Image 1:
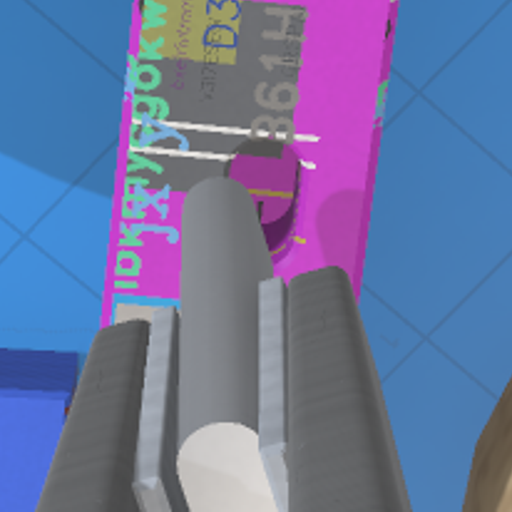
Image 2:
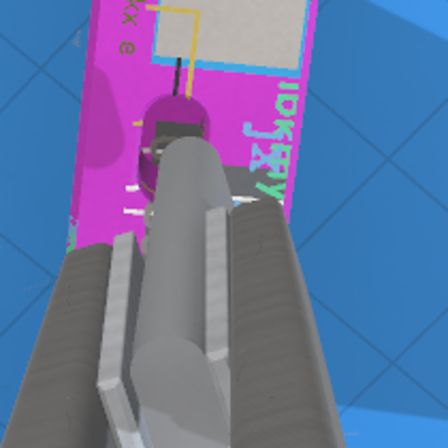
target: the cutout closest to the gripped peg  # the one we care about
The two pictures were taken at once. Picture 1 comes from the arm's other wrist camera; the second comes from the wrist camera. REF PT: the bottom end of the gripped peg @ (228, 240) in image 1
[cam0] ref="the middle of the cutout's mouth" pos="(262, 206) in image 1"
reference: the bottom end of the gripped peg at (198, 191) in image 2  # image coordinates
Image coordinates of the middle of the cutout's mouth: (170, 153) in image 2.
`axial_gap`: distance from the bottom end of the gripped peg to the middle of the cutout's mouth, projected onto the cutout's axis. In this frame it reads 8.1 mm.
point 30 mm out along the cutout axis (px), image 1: (262, 372)
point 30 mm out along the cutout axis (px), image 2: (163, 297)
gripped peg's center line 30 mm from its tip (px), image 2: (185, 346)
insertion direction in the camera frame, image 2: [-0.03, -0.21, 0.98]
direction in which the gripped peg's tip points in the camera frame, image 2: [0.00, -0.20, 0.98]
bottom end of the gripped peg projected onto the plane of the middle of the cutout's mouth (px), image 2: (198, 157)
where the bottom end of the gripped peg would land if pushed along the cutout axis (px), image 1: (229, 201)
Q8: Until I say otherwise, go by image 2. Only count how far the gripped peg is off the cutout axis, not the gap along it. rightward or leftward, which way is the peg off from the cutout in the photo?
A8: rightward
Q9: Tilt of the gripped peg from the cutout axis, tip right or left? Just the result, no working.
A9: right
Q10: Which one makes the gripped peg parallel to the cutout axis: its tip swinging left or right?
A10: left
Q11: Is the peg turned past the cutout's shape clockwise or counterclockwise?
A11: counterclockwise
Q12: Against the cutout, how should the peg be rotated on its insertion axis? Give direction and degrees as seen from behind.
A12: Clockwise 22°
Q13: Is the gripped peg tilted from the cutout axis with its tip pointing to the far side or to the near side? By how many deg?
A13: far side, 1 deg
